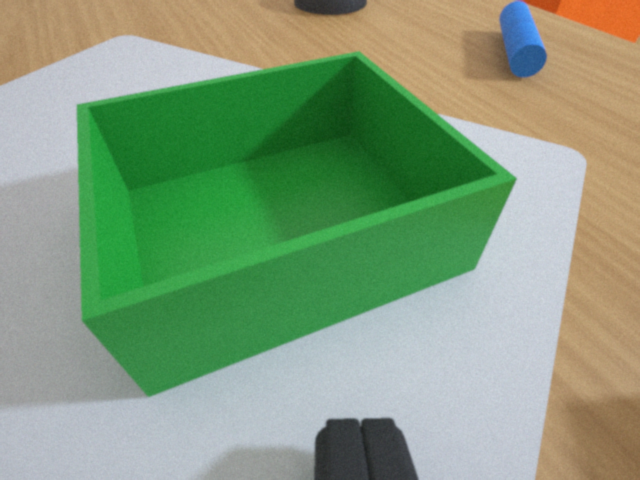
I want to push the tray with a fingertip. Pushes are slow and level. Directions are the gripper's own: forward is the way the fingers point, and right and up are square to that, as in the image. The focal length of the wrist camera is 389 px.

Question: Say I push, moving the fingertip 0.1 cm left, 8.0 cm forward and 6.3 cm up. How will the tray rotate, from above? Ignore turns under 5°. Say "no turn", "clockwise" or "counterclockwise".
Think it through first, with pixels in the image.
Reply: The push goes from (359, 444) to (339, 184).
In the image, it goes mostly up.
The center of mass is at (277, 199). Projected to the push's height, it's at (278, 209).
The push's line passes right of the center of mass.
Pushing up, right of the center of mass, turns it counterclockwise.
Answer: counterclockwise

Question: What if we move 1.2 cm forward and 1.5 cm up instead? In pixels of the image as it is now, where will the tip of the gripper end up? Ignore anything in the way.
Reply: (355, 364)

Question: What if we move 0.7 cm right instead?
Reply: (386, 443)
